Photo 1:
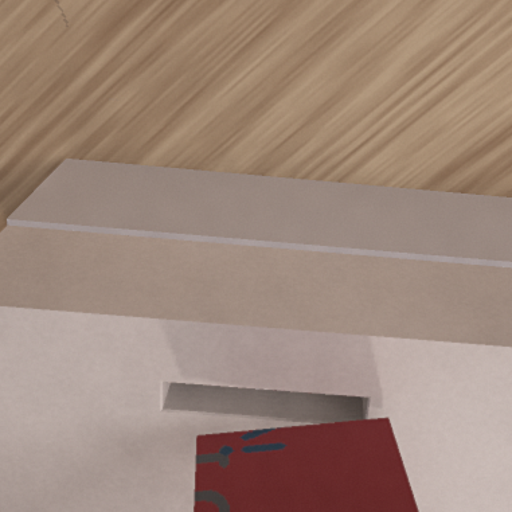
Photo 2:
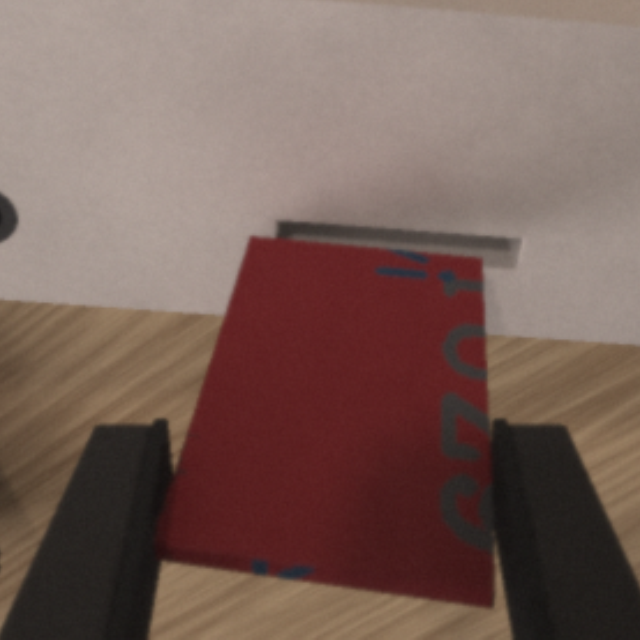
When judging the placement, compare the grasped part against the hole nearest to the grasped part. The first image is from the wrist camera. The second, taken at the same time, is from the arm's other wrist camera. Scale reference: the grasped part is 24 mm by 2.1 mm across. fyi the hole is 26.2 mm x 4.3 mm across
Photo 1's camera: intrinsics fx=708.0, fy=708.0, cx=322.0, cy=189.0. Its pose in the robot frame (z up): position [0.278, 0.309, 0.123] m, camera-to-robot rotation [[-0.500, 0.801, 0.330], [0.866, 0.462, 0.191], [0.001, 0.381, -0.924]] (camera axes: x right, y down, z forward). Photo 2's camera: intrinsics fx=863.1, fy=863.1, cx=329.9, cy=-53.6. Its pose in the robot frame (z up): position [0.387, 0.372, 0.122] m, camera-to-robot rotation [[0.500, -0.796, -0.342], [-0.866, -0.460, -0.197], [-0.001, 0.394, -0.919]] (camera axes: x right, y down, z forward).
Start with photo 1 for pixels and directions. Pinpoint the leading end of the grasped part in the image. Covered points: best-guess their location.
[294, 431]

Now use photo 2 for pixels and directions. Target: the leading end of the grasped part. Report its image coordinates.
[364, 253]

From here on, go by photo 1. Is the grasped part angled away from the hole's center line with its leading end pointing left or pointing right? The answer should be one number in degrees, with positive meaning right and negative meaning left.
-8

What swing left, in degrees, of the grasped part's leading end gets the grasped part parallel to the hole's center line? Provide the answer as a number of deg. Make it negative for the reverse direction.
-8

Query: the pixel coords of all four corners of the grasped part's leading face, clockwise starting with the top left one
[196, 434], [388, 416], [387, 429], [197, 447]

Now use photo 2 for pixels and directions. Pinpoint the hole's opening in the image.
[399, 246]

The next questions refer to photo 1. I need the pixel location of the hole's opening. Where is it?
[264, 404]

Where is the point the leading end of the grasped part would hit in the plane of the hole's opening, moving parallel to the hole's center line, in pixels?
[295, 415]

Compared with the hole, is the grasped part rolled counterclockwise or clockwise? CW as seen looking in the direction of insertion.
counterclockwise

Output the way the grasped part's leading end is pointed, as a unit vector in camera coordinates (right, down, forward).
[-0.13, -0.39, 0.91]

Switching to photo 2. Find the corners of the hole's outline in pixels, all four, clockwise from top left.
[278, 221], [523, 240], [516, 271], [276, 253]

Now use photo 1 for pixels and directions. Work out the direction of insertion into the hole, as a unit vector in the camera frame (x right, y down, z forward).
[0.00, -0.38, 0.92]

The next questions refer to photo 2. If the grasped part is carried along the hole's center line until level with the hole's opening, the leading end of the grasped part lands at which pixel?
[363, 233]

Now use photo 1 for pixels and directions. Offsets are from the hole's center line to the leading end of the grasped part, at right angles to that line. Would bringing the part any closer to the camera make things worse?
No

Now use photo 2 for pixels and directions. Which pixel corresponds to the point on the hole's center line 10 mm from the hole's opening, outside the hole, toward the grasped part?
[406, 320]

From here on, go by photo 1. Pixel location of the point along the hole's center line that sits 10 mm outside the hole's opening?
[258, 462]

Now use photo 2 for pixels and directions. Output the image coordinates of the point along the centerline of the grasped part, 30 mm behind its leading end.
[323, 547]

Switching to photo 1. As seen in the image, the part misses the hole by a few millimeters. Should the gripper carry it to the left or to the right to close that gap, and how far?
To the left, 4.0 mm

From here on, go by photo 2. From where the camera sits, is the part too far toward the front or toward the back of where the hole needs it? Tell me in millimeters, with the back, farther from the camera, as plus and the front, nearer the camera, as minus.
-2.1 mm

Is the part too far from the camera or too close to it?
Too close to the camera, by 2.1 mm.

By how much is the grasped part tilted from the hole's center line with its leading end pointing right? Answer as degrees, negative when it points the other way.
8

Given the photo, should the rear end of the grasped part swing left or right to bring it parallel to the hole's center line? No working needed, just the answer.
right

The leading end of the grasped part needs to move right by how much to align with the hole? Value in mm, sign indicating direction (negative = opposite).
3.7

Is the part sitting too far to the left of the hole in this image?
Yes
